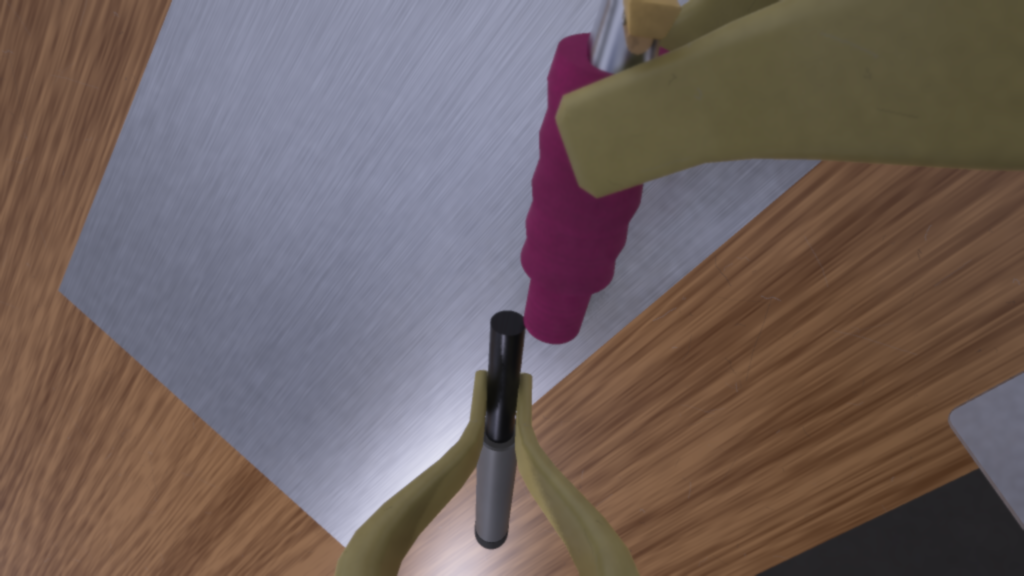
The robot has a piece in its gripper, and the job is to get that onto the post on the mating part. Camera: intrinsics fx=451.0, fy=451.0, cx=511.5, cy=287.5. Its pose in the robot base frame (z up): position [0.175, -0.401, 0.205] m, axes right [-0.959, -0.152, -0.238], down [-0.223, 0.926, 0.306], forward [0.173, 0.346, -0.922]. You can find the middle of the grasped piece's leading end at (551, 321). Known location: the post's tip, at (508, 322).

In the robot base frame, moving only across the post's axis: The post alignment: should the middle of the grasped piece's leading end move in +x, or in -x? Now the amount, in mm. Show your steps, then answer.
Move right ≈ -11.1 mm, along [-0.99, -0.05, -0.15]
Move away from the camera ≈ -1.2 mm, along [0.16, -0.33, -0.93]
x: -11.1 × -0.99 + -1.2 × 0.16 = 10.8 mm
Answer: +x, 10.8 mm

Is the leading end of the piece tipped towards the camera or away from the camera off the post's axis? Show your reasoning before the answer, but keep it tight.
Leading end at (551, 321)
50 mm back along its center line: (597, 143)
If it were straight, that would be at (584, 128)
The difference has a component of 11.5 px towards the camera
At about 2.03 px/mm, that's 11.5 / 2.03 = 5.7 mm
Its tail end leans asin(5.7 / 50) = 7° that way, so its leading end points away from the camera
Answer: Away

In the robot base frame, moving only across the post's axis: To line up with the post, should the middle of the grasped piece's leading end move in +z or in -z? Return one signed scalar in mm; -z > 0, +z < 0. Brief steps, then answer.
Move right ≈ -11.1 mm, along [-0.99, -0.05, -0.15]
Move away from the camera ≈ -1.2 mm, along [0.16, -0.33, -0.93]
z: -11.1 × -0.15 + -1.2 × -0.93 = 2.8 mm
Answer: -2.8

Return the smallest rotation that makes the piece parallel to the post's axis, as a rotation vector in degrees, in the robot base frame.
[6, 1, 4]

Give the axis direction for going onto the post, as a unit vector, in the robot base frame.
[0.00, 0.94, -0.34]

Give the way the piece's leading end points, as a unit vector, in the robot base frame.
[0.07, 0.90, -0.43]

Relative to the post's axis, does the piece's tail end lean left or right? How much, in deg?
Right, 3 degrees

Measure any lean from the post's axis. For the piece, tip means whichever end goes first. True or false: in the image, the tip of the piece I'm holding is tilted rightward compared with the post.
False

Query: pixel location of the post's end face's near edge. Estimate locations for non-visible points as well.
(506, 335)

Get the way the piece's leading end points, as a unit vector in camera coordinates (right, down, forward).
[-0.10, 0.69, 0.72]

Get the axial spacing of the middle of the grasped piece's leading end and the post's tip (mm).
1.0 mm

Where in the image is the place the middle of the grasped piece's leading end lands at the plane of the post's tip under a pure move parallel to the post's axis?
(551, 324)
